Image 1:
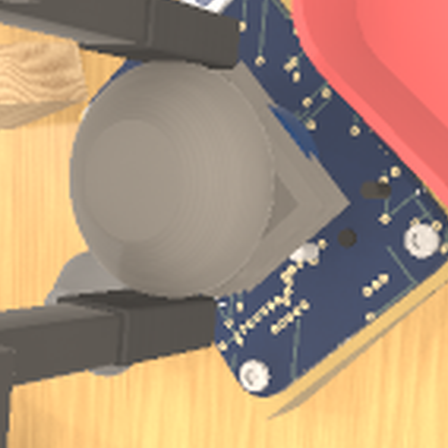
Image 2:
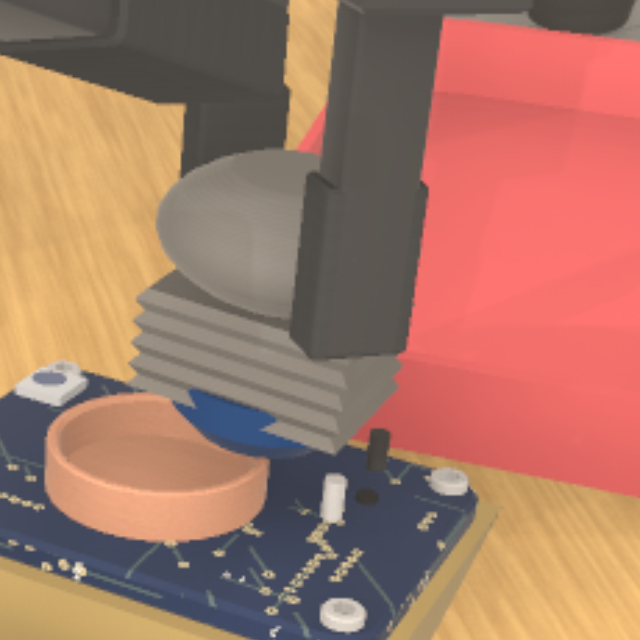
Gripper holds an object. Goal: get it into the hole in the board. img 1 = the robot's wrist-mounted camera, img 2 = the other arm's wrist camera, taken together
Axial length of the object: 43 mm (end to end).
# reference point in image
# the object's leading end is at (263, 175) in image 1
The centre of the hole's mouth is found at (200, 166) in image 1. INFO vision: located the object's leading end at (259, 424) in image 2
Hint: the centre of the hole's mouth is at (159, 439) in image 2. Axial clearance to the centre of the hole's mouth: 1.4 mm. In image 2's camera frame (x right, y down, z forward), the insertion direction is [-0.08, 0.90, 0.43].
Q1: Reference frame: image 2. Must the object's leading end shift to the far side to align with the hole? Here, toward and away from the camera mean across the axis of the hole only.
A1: no
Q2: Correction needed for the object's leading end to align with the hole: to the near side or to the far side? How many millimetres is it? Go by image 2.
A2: 6 mm to the near side
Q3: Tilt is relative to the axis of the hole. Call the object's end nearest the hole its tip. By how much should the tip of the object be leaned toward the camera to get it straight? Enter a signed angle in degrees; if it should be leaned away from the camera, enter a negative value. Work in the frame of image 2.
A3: 2°
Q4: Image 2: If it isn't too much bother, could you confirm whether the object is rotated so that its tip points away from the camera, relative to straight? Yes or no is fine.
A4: Yes
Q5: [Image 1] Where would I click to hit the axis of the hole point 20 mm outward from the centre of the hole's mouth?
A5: (141, 161)
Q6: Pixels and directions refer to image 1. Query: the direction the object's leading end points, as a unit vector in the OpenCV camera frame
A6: [0.55, -0.02, 0.84]
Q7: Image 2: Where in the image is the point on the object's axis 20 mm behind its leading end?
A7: (276, 312)
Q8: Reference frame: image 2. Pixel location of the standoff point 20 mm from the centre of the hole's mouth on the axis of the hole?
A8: (167, 323)
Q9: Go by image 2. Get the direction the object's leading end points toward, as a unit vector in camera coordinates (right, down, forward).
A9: [-0.12, 0.88, 0.47]
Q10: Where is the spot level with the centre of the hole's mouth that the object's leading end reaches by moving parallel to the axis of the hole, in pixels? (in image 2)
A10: (258, 432)
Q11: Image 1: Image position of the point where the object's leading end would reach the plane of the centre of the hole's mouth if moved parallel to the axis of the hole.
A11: (267, 176)
